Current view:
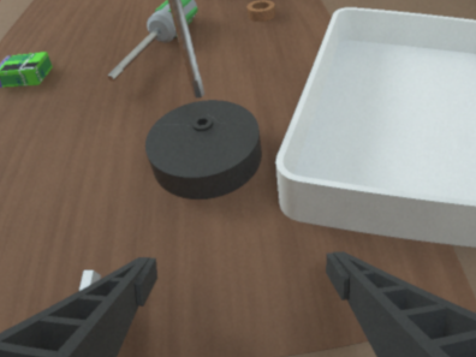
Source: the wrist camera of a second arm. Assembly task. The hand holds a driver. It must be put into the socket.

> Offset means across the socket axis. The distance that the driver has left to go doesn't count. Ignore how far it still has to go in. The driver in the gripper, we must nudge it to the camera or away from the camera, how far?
To the camera, 2 mm.

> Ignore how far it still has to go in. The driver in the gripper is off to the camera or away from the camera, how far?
Away from the camera, 2 mm.

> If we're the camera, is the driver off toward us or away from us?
away from us

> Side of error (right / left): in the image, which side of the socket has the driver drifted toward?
Right

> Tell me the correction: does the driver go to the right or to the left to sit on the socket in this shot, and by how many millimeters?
To the left, 1 millimeter

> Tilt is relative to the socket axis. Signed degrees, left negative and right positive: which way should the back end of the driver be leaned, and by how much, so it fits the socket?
+3°
